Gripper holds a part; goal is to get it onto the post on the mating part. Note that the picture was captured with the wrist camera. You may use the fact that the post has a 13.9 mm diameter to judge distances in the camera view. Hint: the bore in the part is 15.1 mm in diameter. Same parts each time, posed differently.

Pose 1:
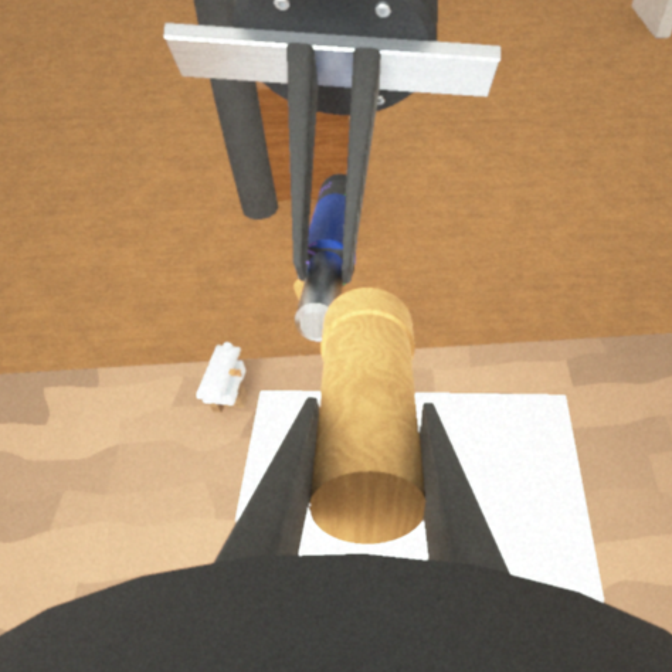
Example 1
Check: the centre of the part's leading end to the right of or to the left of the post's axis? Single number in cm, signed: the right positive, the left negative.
1.58
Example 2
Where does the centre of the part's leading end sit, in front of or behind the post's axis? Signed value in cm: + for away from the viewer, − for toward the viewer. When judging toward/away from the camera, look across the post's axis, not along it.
-1.05

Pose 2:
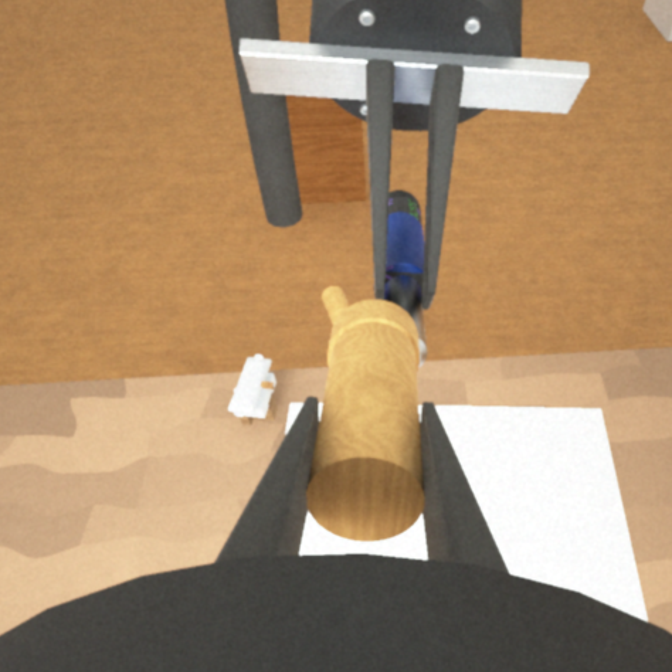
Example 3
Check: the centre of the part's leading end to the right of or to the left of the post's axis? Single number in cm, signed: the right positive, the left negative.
-0.90
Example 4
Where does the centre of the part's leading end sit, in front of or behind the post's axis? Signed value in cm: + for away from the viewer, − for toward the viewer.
-0.70

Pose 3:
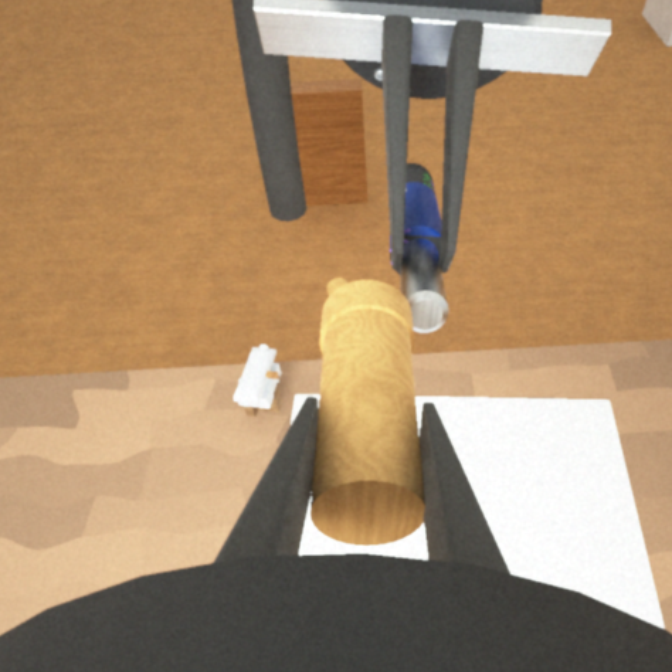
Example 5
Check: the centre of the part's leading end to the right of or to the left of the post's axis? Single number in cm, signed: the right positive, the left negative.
-1.70
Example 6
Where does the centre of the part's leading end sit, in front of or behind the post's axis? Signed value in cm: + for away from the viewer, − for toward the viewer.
-0.19

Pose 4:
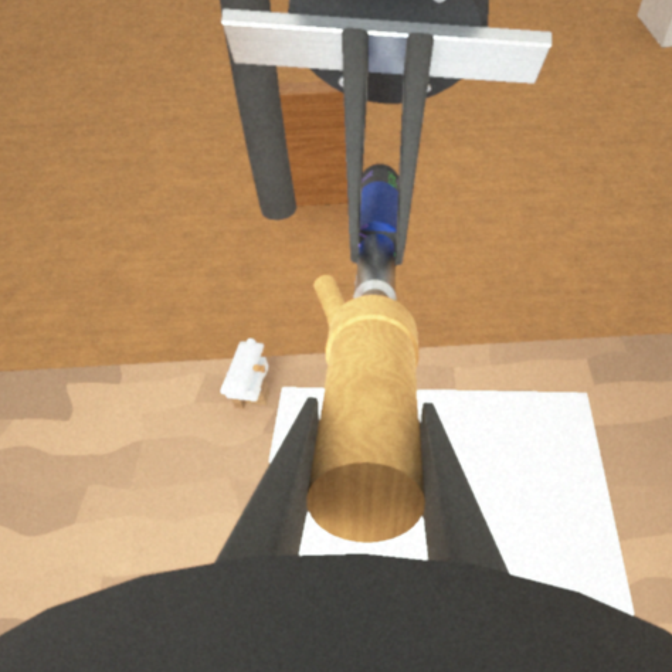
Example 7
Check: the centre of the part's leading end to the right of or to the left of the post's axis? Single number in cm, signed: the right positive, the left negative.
0.00
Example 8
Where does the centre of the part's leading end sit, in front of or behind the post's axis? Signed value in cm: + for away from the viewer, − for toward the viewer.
0.00

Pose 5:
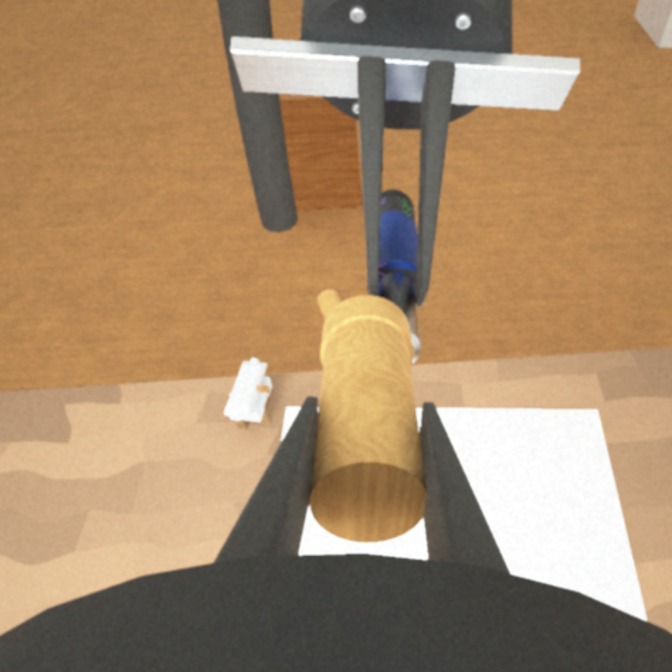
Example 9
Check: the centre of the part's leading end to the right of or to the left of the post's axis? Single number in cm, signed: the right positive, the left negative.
-0.95
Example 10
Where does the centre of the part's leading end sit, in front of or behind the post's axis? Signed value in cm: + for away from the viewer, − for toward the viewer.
-0.67

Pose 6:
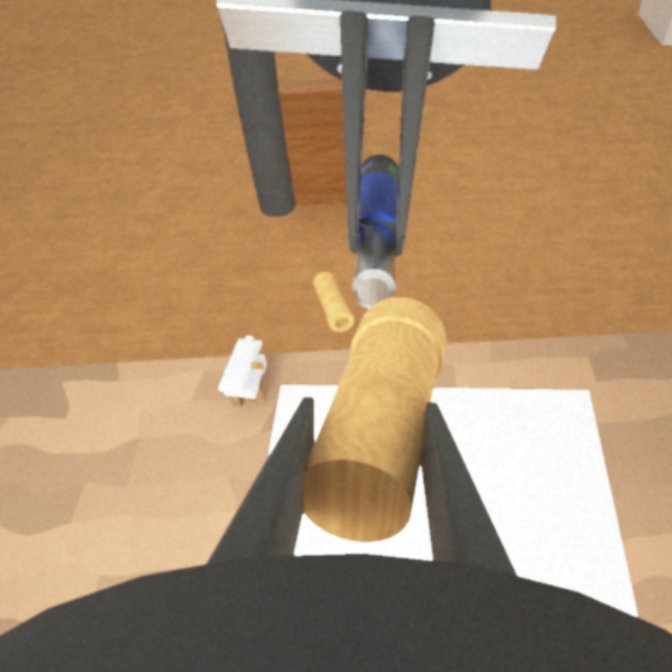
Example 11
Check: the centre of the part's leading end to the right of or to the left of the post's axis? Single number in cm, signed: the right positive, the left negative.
0.86
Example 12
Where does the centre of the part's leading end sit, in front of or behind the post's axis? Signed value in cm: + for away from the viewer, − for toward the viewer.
0.56

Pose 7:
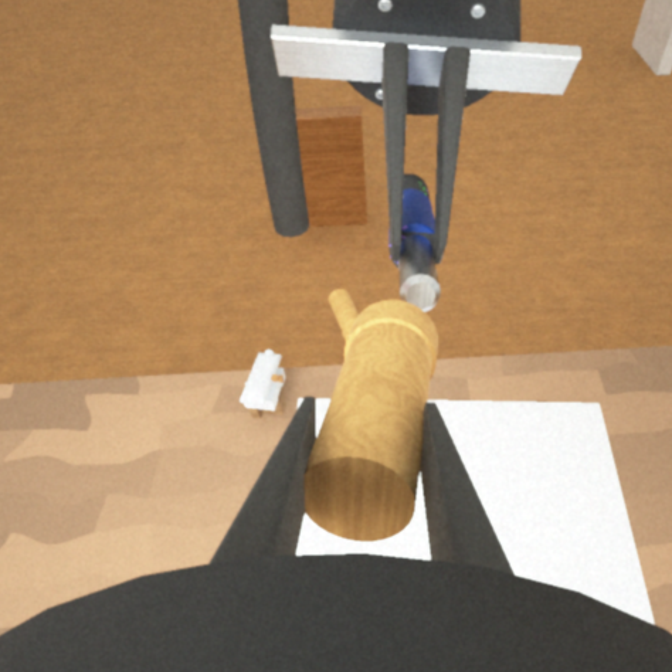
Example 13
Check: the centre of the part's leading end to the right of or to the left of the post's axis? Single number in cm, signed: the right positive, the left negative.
-0.91

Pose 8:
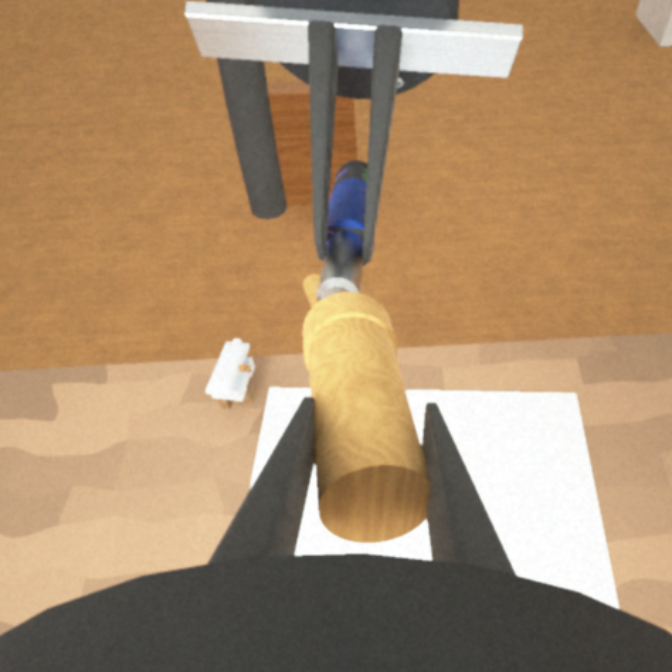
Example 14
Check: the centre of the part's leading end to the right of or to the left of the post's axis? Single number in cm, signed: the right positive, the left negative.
0.42
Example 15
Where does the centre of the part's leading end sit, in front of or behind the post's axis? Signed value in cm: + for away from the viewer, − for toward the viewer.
0.03
